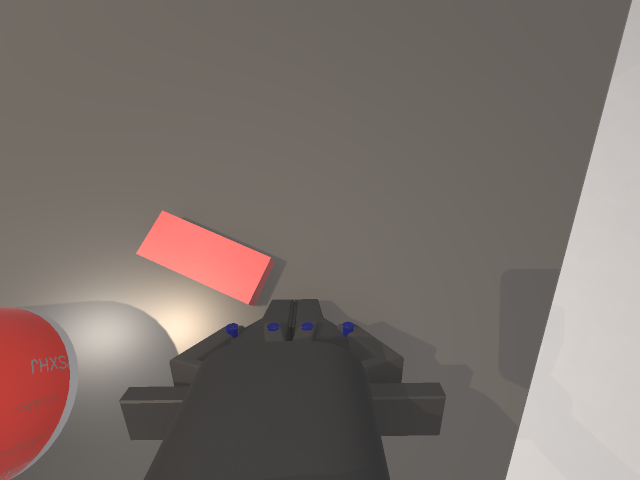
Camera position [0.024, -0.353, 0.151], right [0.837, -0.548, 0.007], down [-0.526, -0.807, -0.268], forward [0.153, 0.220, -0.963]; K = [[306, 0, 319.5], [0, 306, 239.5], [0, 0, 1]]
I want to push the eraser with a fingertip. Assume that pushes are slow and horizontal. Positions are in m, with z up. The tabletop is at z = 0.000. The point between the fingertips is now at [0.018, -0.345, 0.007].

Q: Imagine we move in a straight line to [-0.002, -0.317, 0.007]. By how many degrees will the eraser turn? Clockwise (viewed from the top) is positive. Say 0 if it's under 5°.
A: 13

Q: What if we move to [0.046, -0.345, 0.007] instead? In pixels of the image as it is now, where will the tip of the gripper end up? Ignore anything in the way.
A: [347, 283]

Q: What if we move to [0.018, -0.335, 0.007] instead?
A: [285, 298]
